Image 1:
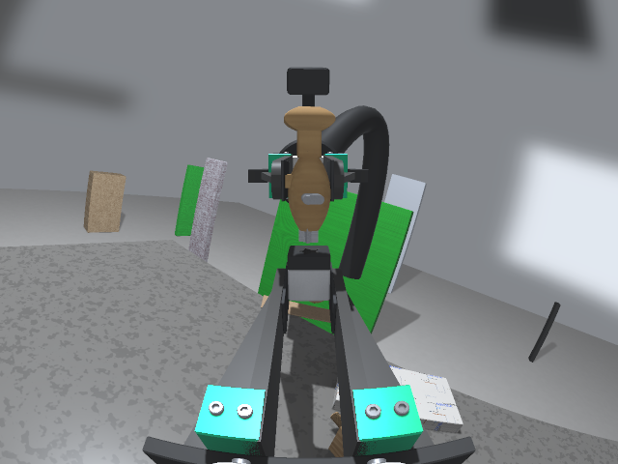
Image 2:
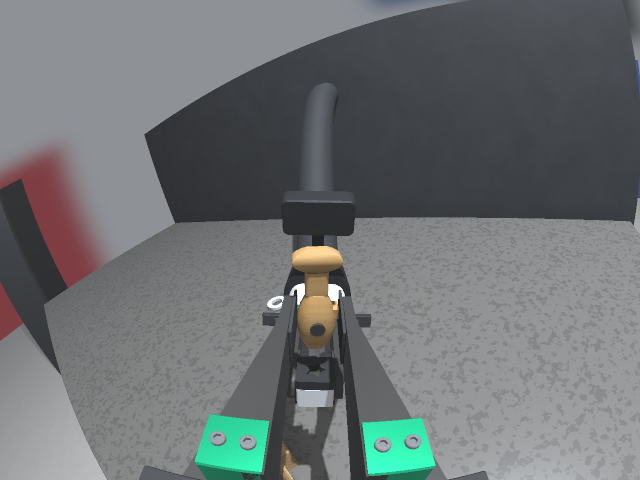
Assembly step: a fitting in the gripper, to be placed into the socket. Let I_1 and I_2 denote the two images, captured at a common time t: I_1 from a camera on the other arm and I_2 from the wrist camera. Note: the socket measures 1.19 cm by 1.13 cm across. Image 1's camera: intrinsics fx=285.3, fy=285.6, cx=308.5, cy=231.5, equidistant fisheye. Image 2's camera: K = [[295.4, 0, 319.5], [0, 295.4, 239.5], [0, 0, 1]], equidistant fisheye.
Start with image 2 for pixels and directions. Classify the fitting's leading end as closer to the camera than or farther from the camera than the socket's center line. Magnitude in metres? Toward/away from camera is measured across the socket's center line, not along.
Farther, 0.0068 m

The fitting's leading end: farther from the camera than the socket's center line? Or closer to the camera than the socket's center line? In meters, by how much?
Farther, 0.0068 m

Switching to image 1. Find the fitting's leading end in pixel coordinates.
(309, 241)

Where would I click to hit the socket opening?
(309, 250)

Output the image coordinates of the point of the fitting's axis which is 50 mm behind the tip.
(309, 136)

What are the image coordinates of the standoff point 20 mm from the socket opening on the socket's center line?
(309, 212)

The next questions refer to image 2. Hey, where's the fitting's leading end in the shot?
(315, 352)

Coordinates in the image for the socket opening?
(315, 368)

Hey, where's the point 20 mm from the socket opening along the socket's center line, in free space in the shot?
(315, 342)

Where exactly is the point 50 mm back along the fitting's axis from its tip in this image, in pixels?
(316, 275)

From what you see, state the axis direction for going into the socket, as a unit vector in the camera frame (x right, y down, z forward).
[-0.02, 0.93, 0.36]

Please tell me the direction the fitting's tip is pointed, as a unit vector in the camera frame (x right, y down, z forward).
[-0.02, 0.93, 0.36]

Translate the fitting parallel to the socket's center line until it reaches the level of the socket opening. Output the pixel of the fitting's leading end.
(315, 360)

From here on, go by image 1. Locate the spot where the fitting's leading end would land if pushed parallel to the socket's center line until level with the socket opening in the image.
(309, 254)
